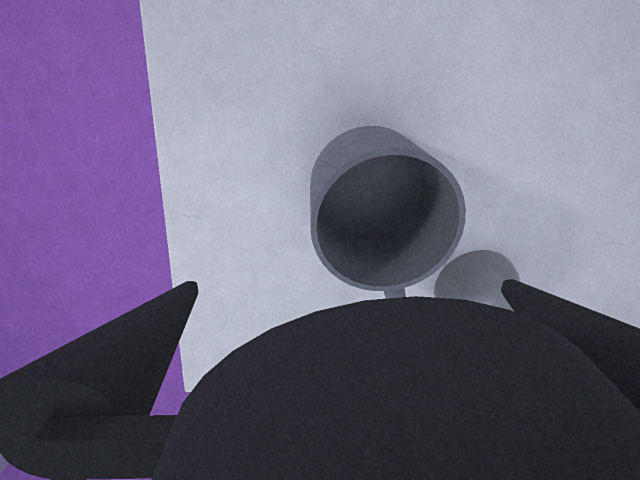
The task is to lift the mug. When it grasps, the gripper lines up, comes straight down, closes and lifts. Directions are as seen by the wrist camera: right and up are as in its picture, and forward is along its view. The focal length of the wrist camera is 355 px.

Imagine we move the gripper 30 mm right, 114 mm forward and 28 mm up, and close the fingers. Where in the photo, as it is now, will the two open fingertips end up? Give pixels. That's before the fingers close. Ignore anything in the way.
(303, 222) and (459, 221)

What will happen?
It's held firmly, and lifts cleanly.
